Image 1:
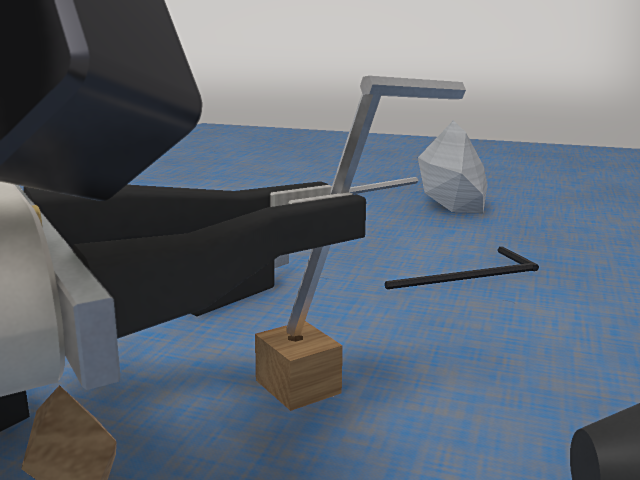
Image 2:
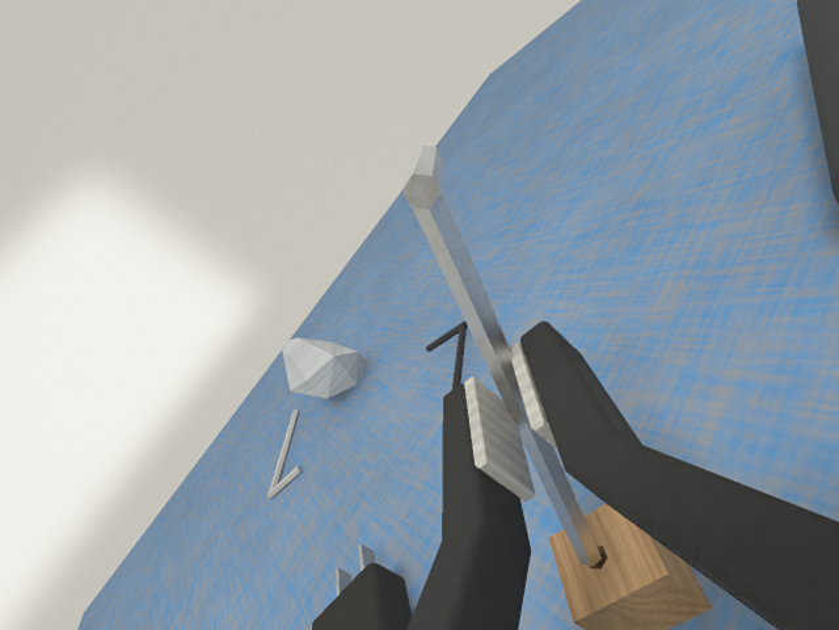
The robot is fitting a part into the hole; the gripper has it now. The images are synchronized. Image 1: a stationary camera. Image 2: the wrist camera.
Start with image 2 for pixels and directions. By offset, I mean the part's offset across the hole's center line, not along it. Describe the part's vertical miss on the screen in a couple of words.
Too far down

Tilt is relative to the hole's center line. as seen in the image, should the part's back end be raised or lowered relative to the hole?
it should be lowered.

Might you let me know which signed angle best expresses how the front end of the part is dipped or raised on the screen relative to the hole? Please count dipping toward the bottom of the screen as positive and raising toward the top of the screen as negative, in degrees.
+20°

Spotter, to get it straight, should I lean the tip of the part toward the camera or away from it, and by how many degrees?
Toward the camera, 8°
